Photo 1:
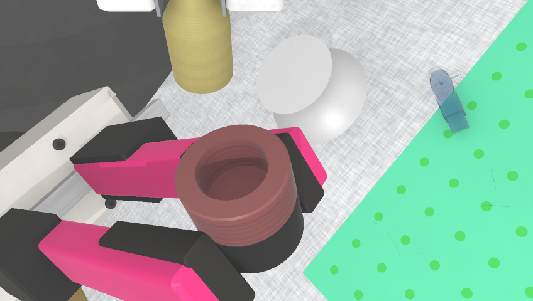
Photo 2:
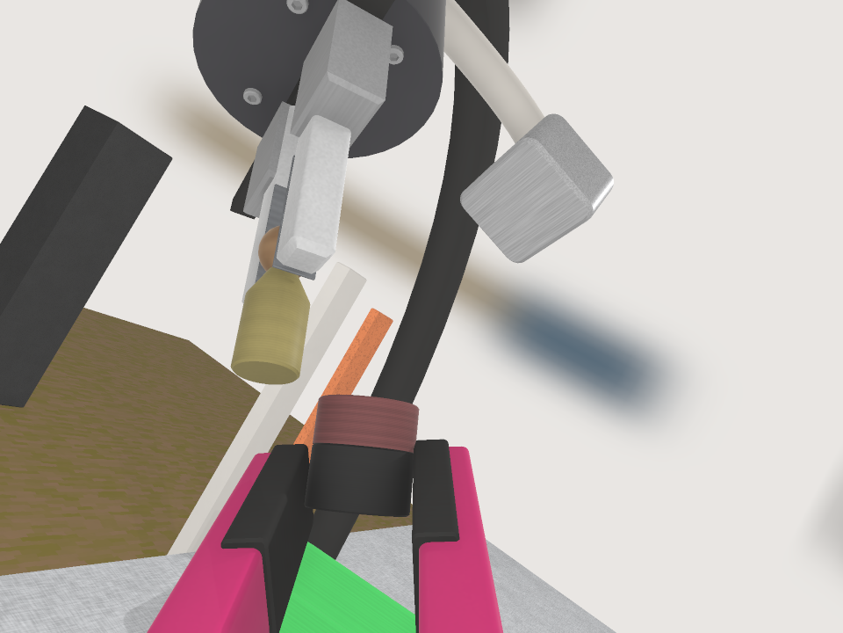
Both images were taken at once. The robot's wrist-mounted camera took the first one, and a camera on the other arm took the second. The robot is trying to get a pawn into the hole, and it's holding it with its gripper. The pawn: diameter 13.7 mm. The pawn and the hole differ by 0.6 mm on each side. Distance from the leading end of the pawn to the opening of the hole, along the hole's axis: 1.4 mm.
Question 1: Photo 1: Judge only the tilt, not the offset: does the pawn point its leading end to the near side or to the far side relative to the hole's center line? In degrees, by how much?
7° to the far side

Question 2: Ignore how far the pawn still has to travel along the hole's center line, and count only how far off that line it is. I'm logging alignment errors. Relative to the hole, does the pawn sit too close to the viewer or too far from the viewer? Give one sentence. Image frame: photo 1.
It sits too far from the viewer.

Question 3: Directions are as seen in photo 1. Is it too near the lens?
No

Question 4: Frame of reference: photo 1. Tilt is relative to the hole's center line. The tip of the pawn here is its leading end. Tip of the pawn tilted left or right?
Left

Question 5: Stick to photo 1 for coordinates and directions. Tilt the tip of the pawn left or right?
Right
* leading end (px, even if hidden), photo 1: (203, 73)
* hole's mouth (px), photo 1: (231, 168)
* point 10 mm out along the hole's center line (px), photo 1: (218, 136)
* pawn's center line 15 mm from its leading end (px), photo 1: (196, 22)
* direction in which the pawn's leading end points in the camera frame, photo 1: [-0.01, 0.57, 0.82]
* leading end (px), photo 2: (265, 373)
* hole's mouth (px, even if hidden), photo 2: (369, 402)
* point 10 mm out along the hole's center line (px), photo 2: (374, 360)
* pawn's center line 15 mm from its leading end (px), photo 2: (276, 307)
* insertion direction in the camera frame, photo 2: [-0.09, 0.96, -0.28]
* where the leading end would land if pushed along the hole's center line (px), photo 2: (264, 380)
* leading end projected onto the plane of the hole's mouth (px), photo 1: (205, 77)
